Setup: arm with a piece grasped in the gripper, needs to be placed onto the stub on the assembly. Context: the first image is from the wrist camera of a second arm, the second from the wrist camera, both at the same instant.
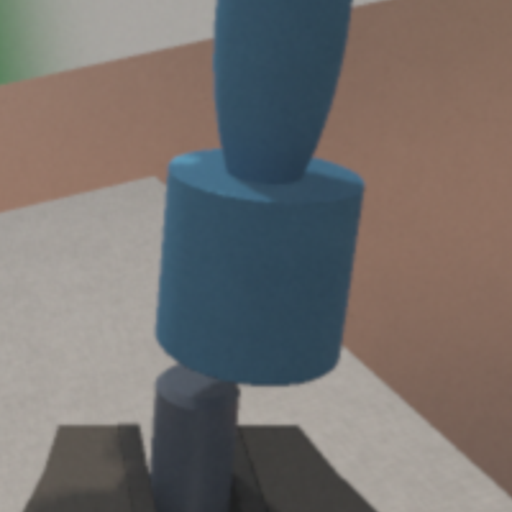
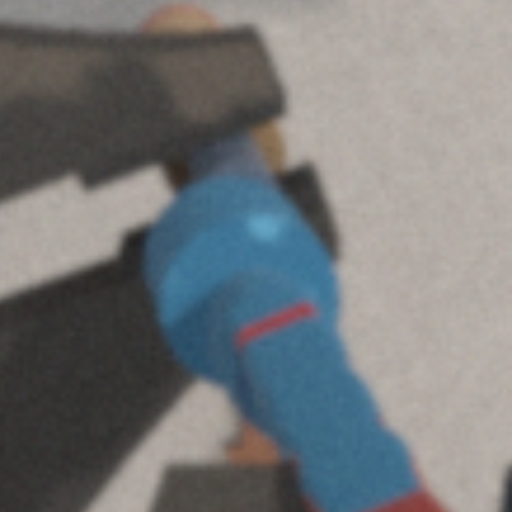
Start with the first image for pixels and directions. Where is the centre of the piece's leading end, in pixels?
(245, 343)

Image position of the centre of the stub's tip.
(198, 379)

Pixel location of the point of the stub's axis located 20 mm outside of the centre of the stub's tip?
(214, 182)

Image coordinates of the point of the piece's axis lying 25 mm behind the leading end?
(275, 68)

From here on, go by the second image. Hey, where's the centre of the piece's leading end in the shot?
(226, 257)

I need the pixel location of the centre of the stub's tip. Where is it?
(241, 200)

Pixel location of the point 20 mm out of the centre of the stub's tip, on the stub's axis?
(262, 251)

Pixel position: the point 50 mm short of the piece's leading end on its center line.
(326, 445)

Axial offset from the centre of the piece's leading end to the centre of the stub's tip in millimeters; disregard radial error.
6 mm

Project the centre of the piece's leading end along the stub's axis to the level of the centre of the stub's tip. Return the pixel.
(222, 242)

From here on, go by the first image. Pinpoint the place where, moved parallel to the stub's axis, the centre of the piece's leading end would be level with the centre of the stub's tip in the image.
(239, 399)

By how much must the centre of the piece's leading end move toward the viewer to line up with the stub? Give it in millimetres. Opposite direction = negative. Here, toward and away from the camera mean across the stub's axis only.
-2

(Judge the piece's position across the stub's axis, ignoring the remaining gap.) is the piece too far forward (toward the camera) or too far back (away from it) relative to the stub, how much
too far forward, 2 mm

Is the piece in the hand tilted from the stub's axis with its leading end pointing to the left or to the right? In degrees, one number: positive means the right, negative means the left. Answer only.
-1

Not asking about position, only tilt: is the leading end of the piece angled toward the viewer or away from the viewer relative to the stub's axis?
toward

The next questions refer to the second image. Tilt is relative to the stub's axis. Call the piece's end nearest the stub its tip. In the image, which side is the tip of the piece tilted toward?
Left

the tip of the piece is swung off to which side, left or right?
left
